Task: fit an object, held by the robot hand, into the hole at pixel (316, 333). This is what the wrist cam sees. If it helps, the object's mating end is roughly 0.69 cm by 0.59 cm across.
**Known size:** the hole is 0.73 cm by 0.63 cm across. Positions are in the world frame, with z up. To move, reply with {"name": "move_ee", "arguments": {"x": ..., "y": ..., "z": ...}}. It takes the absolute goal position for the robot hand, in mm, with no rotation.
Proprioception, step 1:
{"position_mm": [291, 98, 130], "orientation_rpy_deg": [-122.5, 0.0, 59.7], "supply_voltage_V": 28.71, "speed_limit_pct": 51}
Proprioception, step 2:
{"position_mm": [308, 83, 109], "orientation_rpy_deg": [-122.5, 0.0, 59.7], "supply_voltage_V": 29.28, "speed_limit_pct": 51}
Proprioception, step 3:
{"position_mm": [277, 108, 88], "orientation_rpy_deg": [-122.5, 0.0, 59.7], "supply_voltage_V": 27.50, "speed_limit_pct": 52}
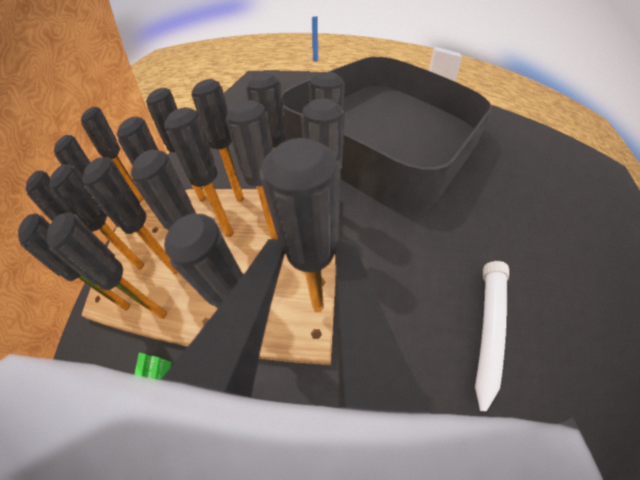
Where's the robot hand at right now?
[277, 108, 88]

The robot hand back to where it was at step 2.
{"name": "move_ee", "arguments": {"x": 308, "y": 83, "z": 109}}
